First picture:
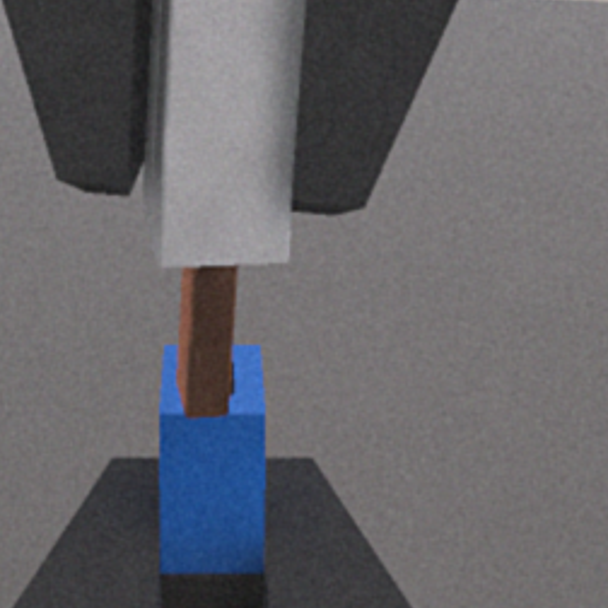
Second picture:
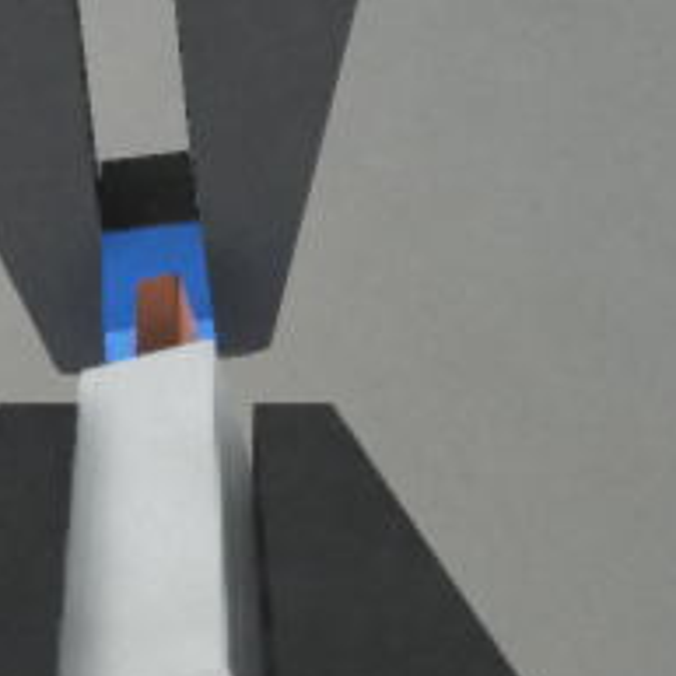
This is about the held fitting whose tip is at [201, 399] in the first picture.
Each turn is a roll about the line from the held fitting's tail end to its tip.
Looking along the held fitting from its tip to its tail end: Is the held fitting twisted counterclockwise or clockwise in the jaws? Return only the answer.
clockwise
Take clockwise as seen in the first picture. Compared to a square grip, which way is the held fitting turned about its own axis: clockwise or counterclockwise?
counterclockwise
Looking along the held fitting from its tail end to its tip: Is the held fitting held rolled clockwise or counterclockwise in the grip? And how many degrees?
16.0° counterclockwise
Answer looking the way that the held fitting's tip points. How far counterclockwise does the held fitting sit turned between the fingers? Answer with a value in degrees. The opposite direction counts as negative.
16.0
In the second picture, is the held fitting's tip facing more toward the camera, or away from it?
away
